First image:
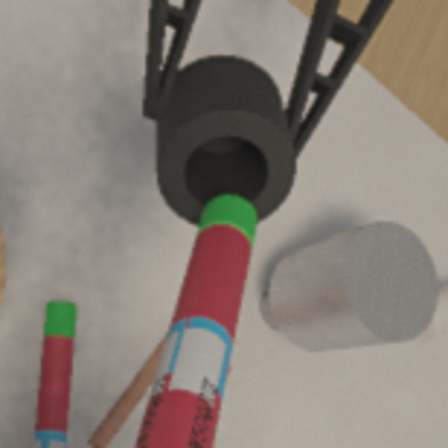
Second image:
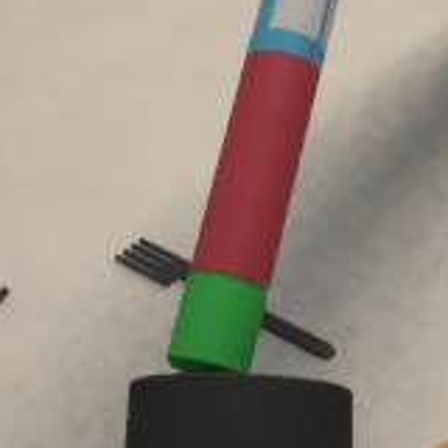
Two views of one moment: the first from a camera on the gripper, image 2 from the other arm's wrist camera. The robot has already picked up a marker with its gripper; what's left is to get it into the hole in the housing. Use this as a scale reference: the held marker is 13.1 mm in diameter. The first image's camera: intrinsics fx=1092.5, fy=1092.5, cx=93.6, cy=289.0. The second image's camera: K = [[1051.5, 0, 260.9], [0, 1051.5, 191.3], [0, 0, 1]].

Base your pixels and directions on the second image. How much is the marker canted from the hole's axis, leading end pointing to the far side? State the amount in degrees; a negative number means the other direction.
0
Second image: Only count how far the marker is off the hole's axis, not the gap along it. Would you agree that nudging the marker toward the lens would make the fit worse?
No
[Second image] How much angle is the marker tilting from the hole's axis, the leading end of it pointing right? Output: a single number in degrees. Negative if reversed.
-11
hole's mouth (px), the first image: (226, 173)
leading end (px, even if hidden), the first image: (230, 218)
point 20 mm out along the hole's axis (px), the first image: (231, 220)
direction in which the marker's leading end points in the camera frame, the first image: [0.22, -0.52, 0.83]
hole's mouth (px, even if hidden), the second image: (241, 387)
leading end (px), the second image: (205, 374)
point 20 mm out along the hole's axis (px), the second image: (247, 253)
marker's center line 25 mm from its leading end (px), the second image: (243, 222)
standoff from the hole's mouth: 2.8 mm
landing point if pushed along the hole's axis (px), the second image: (204, 392)
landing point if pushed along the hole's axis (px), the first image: (229, 212)
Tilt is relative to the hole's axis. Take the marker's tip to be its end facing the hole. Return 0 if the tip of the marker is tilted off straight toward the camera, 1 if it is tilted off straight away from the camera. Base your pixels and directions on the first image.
1
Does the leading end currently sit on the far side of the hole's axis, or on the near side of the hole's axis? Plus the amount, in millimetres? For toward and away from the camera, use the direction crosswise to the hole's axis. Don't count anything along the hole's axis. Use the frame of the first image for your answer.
10.5 mm to the far side
